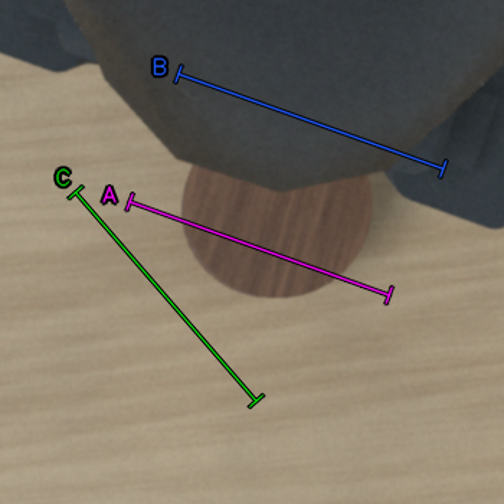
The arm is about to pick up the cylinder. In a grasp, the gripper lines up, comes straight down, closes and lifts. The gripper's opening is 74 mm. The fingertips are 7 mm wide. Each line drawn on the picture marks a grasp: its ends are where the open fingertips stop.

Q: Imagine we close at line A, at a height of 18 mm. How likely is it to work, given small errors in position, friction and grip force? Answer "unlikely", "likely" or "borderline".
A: likely
